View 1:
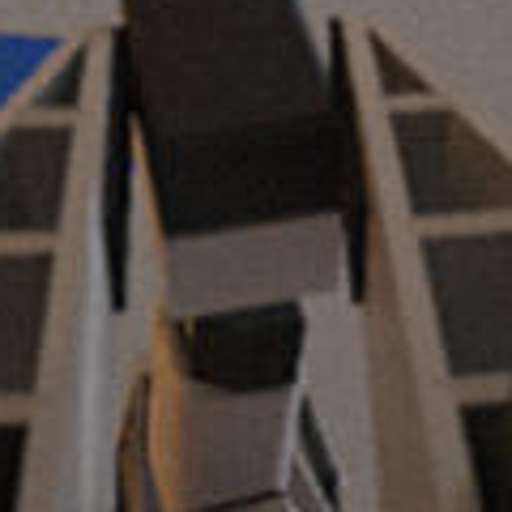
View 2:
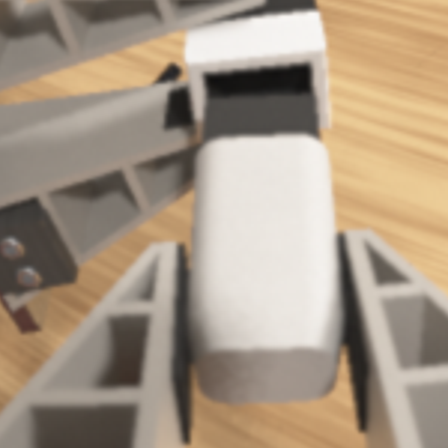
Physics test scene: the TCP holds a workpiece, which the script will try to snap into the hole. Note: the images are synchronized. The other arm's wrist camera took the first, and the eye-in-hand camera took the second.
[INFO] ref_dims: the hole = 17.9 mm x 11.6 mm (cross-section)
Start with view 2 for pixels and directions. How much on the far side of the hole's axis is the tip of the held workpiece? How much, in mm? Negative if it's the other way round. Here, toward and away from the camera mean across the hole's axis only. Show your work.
View 2: tip at [262, 122], hole at [260, 96]
View 1: tip at [232, 267], hole at [231, 222]
Let g be the gap along the axis, d the offset away from view 2's camera, and s the offset to the right in view 2
s ≈ 0.0 mm
In view 2 it looks 4.1 mm out along the axis: 0.56 g + 0.83 d = 4.1
In view 1 it looks 0.0 mm across the axis (right is positive): -0.98 d - 0.2 s = 0.0
Solving: g = 7.3 mm, d = 0.0 mm
Answer: 0.0
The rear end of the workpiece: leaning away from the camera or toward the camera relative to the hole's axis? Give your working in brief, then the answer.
If it were straight, the workpiece would be seen about 36° from end-on
It's seen about 41° from end-on
Its rear end leans 41 - 36 = 5° away from the camera, so its tip points toward the camera
Answer: Away
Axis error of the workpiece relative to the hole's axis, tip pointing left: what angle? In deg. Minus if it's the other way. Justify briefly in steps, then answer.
Tip at [262, 122]
30 mm back along its center line: [264, 269]
If it were straight, that would be at [272, 255]
The difference has a component of 9.6 px left
At about 7.57 px/mm, that's 9.6 / 7.57 = 1.3 mm
Its rear end leans asin(1.3 / 30) = 2° that way, so its tip points right
Answer: -2
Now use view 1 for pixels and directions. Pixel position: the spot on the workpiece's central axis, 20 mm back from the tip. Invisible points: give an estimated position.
[222, 382]
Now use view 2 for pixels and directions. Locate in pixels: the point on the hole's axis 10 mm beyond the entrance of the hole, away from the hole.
[263, 132]
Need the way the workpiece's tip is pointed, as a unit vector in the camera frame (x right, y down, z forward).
[-0.02, -0.60, 0.80]
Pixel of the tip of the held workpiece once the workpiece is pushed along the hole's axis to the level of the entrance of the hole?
[260, 96]
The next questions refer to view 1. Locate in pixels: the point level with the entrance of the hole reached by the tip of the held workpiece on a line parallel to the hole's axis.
[231, 222]
